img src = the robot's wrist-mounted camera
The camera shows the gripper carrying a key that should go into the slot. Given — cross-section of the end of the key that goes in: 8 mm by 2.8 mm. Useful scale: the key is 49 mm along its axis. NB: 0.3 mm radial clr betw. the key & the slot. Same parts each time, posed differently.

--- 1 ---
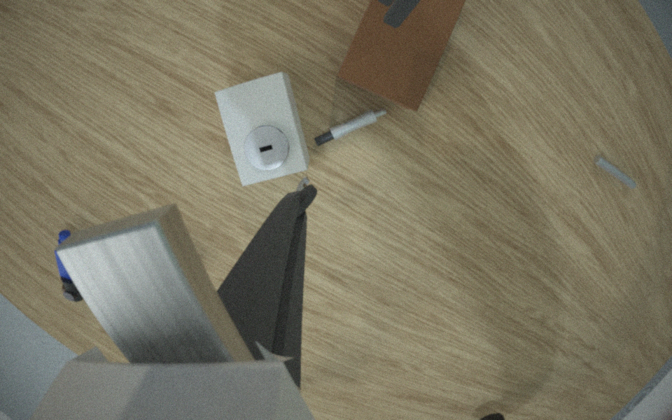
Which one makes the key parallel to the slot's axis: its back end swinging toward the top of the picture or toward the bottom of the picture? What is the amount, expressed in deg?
3° up
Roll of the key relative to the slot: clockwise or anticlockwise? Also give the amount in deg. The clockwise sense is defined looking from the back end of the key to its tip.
30° anticlockwise
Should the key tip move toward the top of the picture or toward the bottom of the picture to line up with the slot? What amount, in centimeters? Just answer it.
1.8 cm up

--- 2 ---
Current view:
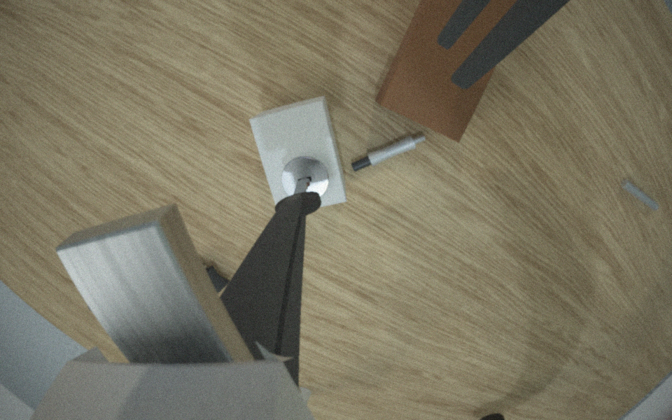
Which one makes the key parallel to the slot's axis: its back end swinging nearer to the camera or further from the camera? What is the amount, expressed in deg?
0°
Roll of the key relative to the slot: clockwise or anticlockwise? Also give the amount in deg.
0°
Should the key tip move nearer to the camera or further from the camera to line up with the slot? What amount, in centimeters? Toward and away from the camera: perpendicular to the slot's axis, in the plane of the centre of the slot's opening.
0.0 cm

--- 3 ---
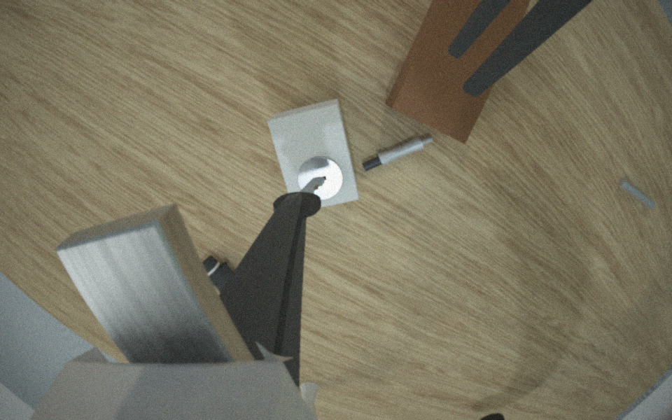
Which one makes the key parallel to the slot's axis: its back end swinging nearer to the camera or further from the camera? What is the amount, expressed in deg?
5° nearer
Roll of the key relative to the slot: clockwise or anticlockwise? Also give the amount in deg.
11° clockwise
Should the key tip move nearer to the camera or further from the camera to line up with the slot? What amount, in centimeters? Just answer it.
0.5 cm further

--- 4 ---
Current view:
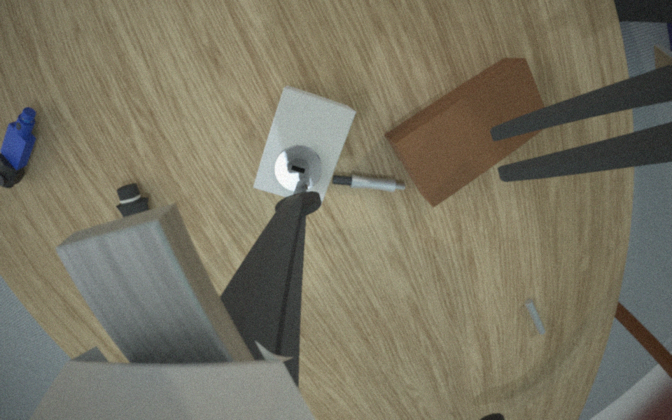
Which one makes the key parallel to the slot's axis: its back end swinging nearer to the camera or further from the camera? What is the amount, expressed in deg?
0°
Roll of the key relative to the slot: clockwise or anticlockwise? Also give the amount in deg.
33° anticlockwise
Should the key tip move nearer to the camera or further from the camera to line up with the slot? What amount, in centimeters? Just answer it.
0.7 cm nearer

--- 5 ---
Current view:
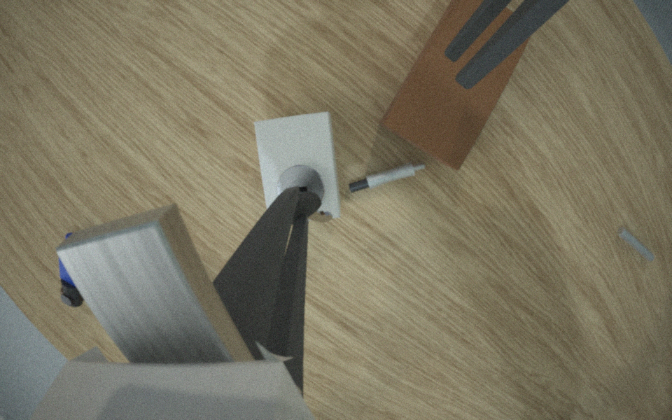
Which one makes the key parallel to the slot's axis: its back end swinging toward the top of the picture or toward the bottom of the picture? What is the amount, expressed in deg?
22° down
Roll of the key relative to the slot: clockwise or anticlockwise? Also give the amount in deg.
30° anticlockwise
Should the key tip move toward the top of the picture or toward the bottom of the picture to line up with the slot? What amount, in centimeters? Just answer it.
1.8 cm up
